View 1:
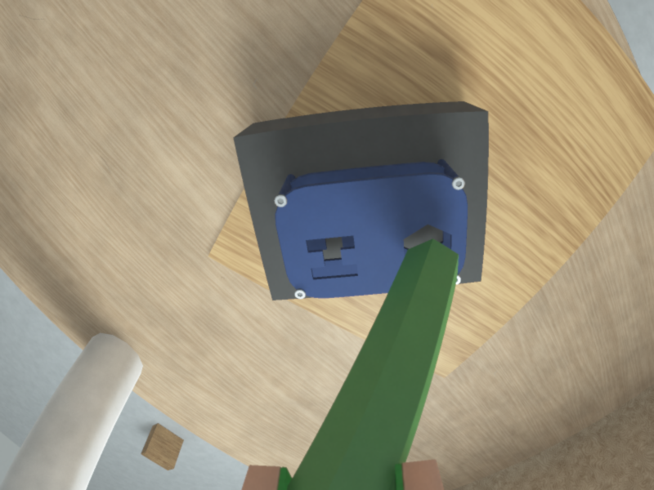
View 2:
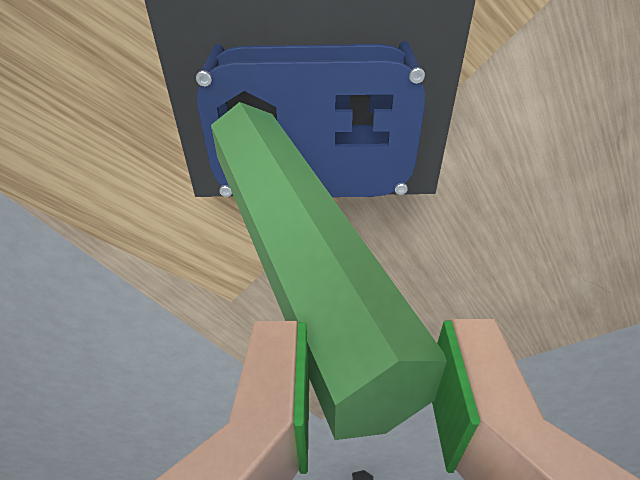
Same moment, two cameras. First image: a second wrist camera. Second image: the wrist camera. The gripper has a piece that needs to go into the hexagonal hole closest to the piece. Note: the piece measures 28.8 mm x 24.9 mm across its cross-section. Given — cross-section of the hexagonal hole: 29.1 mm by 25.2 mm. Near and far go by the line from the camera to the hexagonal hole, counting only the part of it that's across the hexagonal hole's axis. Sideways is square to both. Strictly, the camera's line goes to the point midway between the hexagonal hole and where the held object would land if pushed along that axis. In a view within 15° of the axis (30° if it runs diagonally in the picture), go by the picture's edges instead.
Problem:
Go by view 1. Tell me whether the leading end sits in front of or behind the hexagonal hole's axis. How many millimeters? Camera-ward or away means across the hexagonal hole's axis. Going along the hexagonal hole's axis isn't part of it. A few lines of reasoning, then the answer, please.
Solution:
View 1: leading end at (432, 264), hexagonal hole at (428, 249)
View 2: leading end at (244, 135), hexagonal hole at (248, 123)
Let g be the gap along the axis, d the offset away from view 1's camera, and s the offset to the right in view 1
s ≈ -0.3 mm
In view 1 it looks 7.6 mm out along the axis: 0.52 g + 0.85 d = 7.6
In view 2 it looks 5.3 mm out along the axis: 0.47 g - 0.69 d + 0.54 s = 5.3
Solving: g = 13.0 mm, d = 1.0 mm
So: 1.0 mm behind
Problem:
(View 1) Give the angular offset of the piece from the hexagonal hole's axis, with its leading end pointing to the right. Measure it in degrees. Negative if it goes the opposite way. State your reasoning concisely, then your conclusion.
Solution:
Leading end at (432, 264)
50 mm back along its center line: (408, 334)
If it were straight, that would be at (456, 333)
The difference has a component of 46.1 px to the left
At about 2.62 px/mm, that's 46.1 / 2.62 = 17.6 mm
Its tail end leans asin(17.6 / 50) = 21° that way, so its leading end points to the right
So: 21
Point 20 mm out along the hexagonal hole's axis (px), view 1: (435, 270)
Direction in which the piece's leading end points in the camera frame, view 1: [0.40, -0.50, 0.77]
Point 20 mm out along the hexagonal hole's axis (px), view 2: (242, 146)
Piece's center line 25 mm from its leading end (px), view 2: (260, 165)
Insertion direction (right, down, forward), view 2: [0.00, -0.67, 0.74]
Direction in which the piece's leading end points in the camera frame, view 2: [-0.36, -0.60, 0.71]
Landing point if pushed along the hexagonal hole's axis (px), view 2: (248, 121)
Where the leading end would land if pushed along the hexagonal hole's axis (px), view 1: (427, 251)
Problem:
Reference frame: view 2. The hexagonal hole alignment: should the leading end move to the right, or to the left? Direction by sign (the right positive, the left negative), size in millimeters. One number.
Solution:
0.3
